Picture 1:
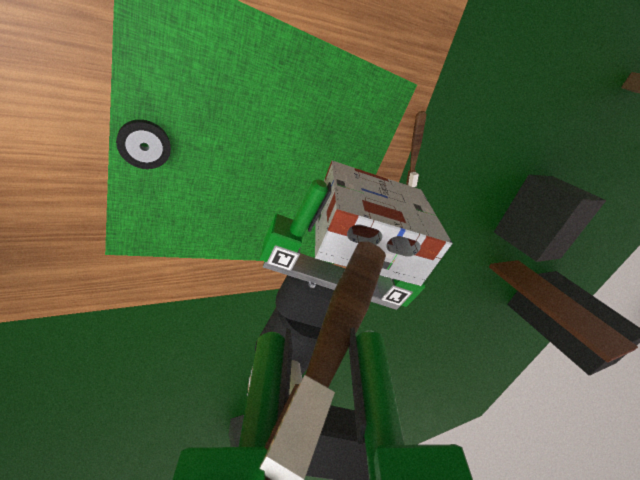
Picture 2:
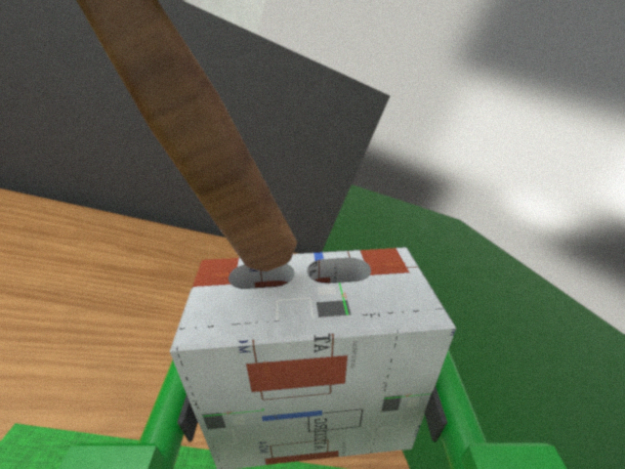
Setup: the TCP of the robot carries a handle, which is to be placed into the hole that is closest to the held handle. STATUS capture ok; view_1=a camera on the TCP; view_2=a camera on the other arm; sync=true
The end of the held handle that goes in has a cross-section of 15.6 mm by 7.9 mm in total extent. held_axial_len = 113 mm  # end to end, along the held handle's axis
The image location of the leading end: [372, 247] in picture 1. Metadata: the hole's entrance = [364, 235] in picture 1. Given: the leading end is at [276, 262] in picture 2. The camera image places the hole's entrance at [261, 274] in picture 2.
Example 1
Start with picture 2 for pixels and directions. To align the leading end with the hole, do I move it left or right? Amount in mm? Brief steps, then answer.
Leading end at [276, 262], hole at [261, 274]
Gap along the axis ≈ 5.9 mm
Pushed straight in, it lands at [277, 278]
Its miss has a component of 15.5 px right
Scale that way ≈ 3.47 px/mm
Offset = 15.5 / 3.47 = 4.5 mm
So: left, 4.5 mm

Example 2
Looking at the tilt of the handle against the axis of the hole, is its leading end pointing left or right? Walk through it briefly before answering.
Leading end at [276, 262]
50 mm back along its center line: [163, 76]
If it were straight, that would be at [258, 54]
The difference has a component of 99.2 px left
At about 5.43 px/mm, that's 99.2 / 5.43 = 18.3 mm
Its back end leans asin(18.3 / 50) = 21° that way, so its leading end points right
So: right

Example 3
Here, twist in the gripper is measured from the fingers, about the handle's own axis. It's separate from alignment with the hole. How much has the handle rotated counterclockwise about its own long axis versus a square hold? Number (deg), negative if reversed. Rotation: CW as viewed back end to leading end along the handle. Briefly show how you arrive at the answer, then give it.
Across its leading end, its midline runs from [261, 268] to [291, 256]
Square in the fingers, that would run from [262, 271] to [290, 253]
So it's rolled about 20° clockwise
So: -20

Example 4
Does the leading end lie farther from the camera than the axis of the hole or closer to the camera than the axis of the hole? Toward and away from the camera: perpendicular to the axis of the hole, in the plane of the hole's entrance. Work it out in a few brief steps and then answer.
Picture 2: leading end at [276, 262], hole at [261, 274]
Picture 1: leading end at [372, 247], hole at [364, 235]
Let g be the gap along the axis, d the offset away from picture 2's camera, and s the offset to the right in picture 2
s ≈ 4.5 mm
In picture 2 it looks 2.8 mm out along the axis: 0.77 g + 0.63 d - 0.02 s = 2.8
In picture 1 it looks 7.0 mm out along the axis: 0.59 g - 0.71 d + 0.38 s = 7.0
Solving: g = 5.9 mm, d = -2.6 mm
So: closer
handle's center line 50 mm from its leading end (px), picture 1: [346, 310]
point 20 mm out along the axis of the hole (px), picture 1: [369, 259]
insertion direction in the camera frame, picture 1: [-0.01, -0.59, 0.81]
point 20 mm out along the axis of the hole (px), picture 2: [254, 215]
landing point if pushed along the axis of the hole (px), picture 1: [371, 241]
